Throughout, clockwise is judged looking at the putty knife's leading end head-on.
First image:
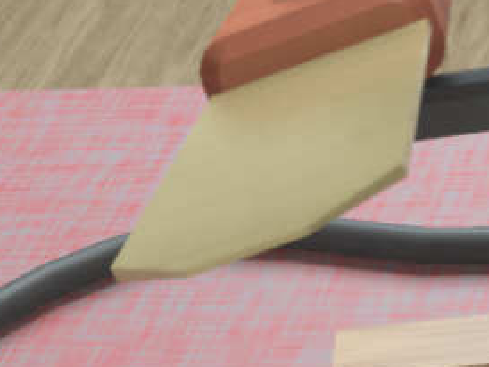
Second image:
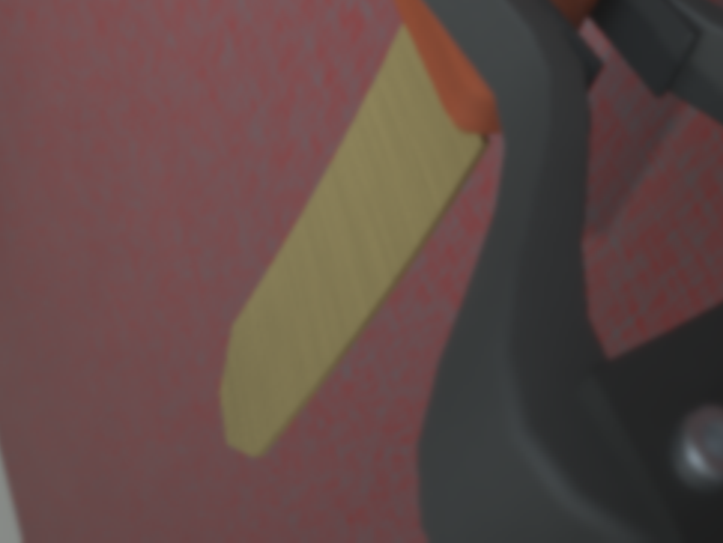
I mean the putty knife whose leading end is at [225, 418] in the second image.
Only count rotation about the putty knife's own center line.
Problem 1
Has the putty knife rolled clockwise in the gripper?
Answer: no
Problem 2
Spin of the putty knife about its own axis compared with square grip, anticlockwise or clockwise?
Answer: anticlockwise
